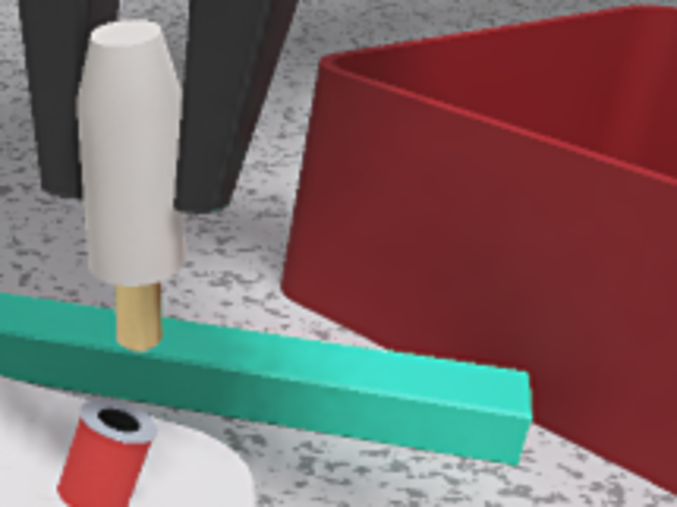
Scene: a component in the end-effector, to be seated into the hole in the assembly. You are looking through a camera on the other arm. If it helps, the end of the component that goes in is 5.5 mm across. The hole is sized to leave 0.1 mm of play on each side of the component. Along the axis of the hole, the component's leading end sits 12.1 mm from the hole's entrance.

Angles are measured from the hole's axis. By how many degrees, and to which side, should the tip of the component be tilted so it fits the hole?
18° to the left
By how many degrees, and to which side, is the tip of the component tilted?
18° to the right
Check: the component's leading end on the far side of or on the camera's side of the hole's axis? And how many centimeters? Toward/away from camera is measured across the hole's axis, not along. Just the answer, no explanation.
camera's side, 0.23 cm
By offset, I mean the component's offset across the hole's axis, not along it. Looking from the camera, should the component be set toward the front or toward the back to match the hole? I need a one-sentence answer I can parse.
It should be set toward the back.
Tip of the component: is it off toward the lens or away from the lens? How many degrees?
Away from the lens, 10°
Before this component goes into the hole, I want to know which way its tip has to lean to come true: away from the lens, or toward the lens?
Toward the lens
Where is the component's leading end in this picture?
(140, 342)
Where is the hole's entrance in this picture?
(119, 420)
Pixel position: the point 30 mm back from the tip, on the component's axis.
(129, 105)
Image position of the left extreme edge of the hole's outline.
(97, 413)
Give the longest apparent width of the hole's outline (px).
45 px
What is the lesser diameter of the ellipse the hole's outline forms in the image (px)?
21 px
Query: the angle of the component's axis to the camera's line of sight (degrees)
58°
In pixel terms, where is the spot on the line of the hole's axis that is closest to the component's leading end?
(148, 336)
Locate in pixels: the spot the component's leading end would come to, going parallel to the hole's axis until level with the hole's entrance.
(111, 427)
